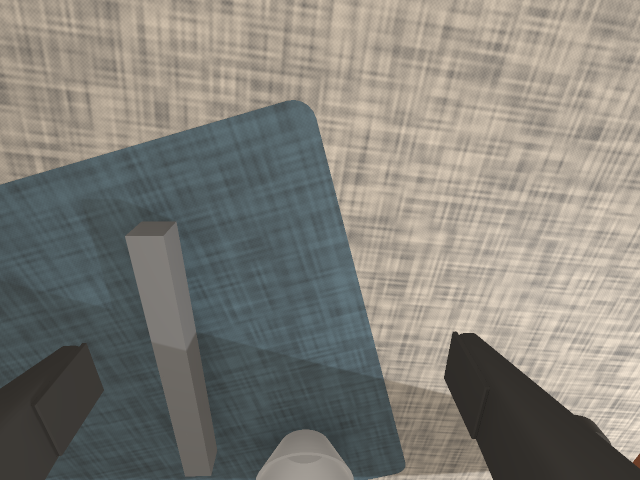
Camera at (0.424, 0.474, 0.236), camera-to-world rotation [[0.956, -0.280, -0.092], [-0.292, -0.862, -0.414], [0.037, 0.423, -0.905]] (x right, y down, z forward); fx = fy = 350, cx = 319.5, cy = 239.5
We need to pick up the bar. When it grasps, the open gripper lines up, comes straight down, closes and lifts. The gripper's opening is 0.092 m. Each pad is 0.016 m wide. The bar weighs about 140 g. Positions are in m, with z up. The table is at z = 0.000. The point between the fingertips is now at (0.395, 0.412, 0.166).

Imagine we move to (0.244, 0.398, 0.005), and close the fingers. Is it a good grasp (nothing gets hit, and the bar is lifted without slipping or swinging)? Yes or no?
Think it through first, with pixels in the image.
Open fingertips: (39, 266) and (167, 262)
Their height above the table: 0.005 m
Way in: a finger hits the bar at (154, 266).
Answer: No

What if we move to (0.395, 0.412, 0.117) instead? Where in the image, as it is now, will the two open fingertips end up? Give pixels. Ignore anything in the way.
(164, 271) and (402, 265)

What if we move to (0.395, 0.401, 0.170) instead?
(109, 408) and (459, 395)

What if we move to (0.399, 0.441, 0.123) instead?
(127, 205) and (400, 199)

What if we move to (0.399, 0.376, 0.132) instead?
(204, 365) and (439, 357)

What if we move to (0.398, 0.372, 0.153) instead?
(190, 421) and (459, 410)

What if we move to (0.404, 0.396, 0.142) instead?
(183, 339) and (453, 330)

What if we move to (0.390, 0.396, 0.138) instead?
(151, 343) and (411, 335)

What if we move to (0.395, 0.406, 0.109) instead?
(178, 272) and (399, 266)
